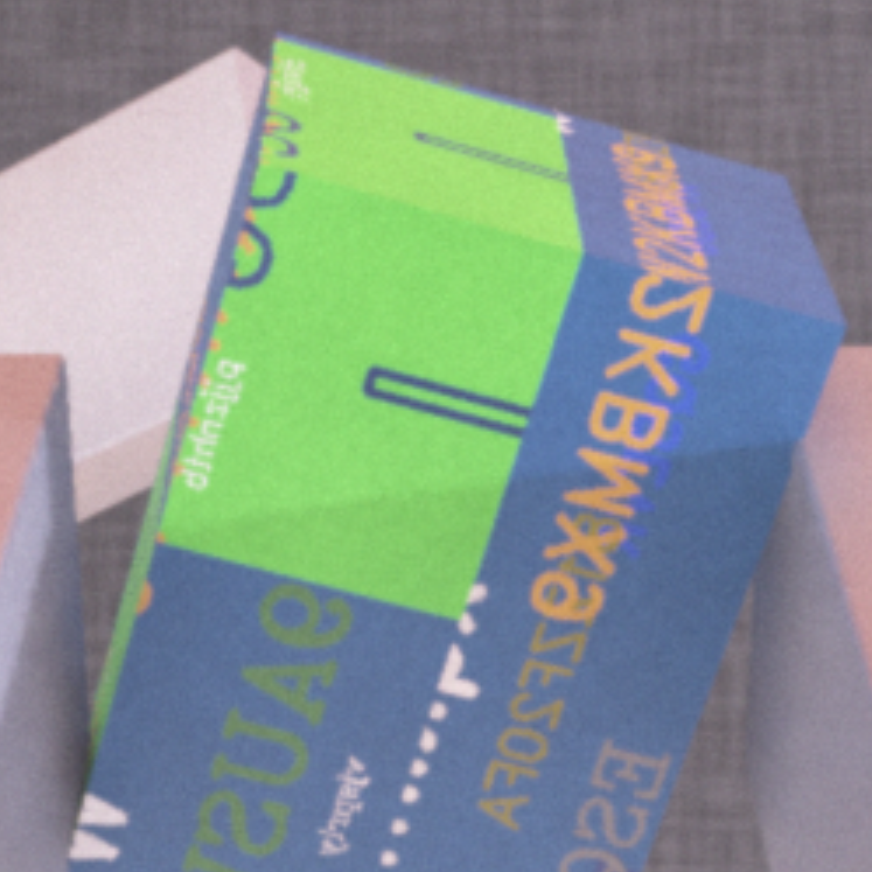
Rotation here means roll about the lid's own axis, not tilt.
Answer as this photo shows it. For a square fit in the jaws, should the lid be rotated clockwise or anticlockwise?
Anticlockwise
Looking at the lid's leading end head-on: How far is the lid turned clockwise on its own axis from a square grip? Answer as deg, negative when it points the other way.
-17
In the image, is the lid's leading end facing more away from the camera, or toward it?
Away
